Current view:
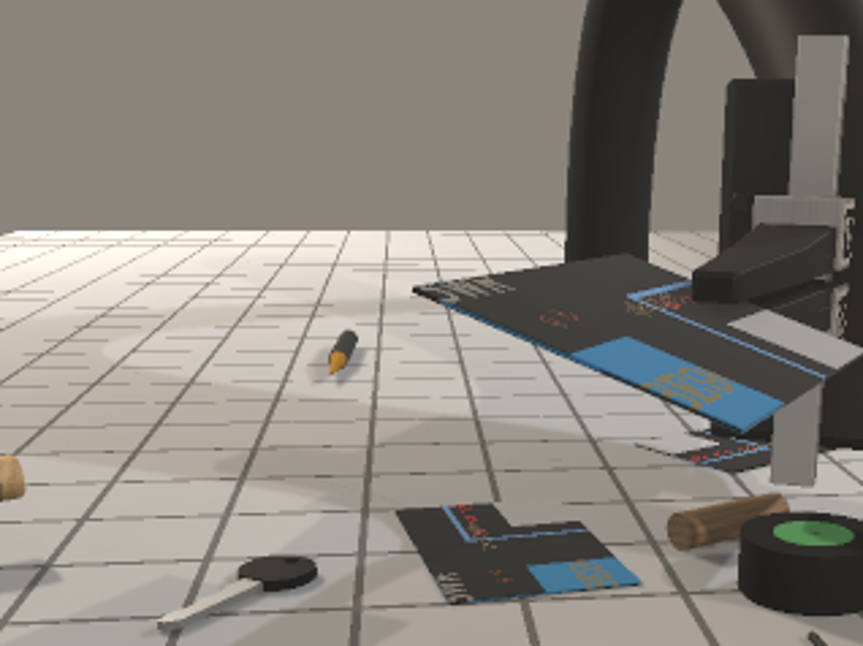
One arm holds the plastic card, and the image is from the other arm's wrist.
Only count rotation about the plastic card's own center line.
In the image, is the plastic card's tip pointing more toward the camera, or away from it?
Toward
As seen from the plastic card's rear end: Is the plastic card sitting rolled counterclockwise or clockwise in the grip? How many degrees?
Counterclockwise, 17°
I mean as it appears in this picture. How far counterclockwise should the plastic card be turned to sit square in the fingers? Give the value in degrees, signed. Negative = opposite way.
17
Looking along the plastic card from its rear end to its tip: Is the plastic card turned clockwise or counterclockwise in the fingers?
Counterclockwise
